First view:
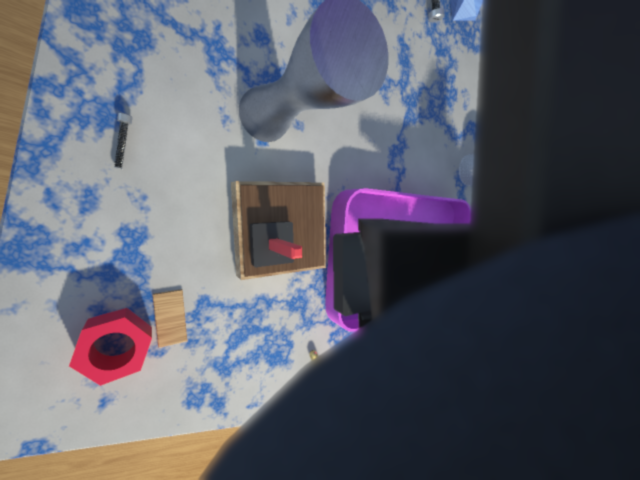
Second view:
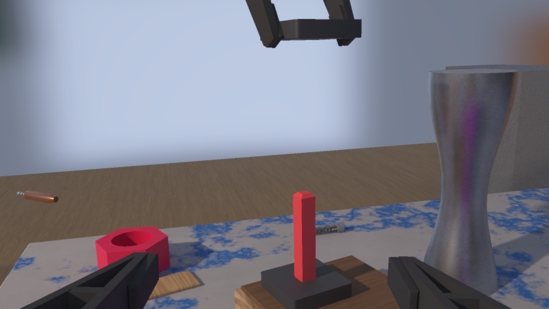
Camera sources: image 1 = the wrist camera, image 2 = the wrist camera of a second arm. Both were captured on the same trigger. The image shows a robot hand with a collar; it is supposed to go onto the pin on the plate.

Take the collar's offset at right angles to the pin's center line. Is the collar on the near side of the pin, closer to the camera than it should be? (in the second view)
No
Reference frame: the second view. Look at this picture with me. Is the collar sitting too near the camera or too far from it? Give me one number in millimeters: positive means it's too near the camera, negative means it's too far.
-2.1 mm
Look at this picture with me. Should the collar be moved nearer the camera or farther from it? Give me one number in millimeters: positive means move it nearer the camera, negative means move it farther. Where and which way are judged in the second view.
+2.1 mm
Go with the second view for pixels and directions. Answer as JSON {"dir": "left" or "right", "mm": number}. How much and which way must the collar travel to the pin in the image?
{"dir": "left", "mm": 3.1}
